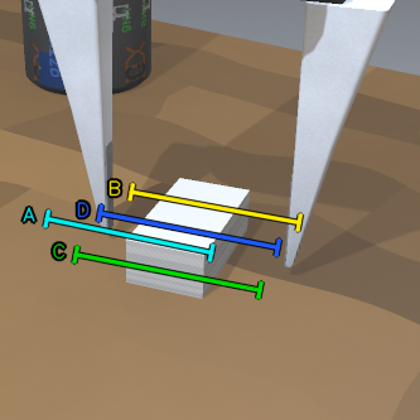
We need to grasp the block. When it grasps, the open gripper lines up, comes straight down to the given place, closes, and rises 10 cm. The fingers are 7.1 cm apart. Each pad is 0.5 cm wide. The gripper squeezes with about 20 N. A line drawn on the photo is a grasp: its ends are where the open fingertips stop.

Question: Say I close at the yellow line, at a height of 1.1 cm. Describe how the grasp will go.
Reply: It's held firmly, and lifts cleanly.
